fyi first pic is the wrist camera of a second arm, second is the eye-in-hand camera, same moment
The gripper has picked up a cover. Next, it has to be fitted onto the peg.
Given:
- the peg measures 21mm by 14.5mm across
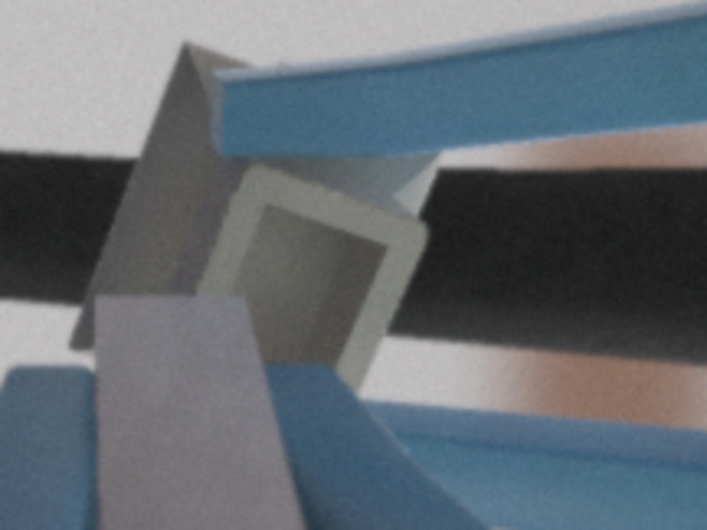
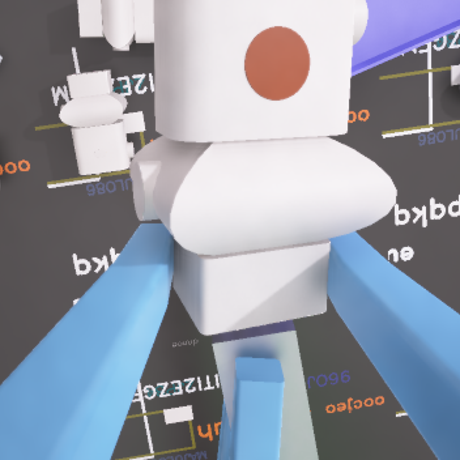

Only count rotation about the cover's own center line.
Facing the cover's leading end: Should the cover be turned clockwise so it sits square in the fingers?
No
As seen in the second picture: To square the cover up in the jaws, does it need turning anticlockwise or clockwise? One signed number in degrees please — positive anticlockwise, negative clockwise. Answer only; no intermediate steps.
-20
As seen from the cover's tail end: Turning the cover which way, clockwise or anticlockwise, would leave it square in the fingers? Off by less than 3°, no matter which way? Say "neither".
Clockwise
